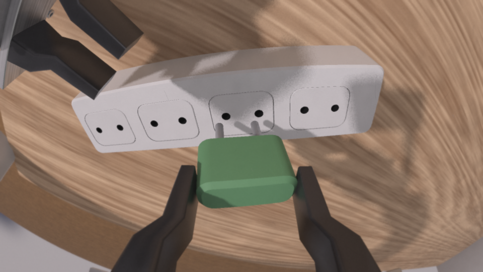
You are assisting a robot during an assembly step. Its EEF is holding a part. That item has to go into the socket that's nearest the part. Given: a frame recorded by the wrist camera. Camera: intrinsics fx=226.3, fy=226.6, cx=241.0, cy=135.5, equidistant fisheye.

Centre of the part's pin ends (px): [236, 124]
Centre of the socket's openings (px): [242, 115]
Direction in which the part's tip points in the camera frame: [-0.11, -0.62, 0.78]
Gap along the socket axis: 10 mm
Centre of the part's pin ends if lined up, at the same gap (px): [242, 125]
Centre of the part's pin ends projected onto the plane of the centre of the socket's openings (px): [237, 114]
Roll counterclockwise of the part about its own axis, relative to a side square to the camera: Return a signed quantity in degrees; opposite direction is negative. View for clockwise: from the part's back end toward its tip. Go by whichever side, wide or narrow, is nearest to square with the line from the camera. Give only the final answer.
-7
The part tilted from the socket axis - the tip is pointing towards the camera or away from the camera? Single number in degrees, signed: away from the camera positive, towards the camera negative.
1
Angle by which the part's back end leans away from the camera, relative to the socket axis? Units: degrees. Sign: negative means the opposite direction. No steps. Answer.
-1
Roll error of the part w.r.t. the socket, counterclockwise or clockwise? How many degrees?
Clockwise, 7 deg
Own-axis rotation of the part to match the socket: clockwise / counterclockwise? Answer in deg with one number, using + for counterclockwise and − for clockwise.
7
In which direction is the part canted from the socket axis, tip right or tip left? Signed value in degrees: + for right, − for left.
-7
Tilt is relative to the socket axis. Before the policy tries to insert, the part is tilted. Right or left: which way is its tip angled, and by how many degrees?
Left, 7 degrees
